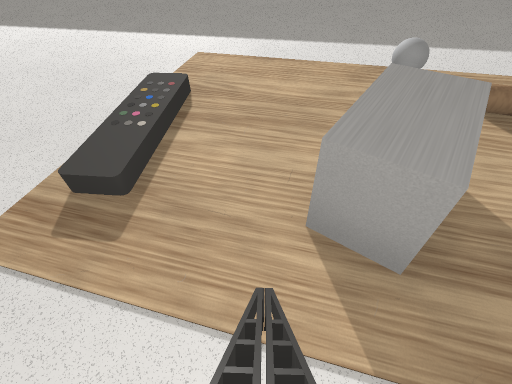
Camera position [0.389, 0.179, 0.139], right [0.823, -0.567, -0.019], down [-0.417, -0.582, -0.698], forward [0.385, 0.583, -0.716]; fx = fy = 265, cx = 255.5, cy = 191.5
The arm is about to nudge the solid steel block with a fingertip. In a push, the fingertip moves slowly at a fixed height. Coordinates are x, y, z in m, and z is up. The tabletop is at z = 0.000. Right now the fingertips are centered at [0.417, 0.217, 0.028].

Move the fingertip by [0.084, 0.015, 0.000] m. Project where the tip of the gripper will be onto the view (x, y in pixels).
[366, 192]

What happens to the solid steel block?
It slides along with almost no turn.

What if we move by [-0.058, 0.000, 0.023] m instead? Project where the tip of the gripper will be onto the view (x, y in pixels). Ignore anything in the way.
[97, 376]

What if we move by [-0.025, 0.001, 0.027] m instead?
[198, 298]

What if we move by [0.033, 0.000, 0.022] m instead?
[328, 226]

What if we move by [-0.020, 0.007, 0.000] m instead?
[215, 306]
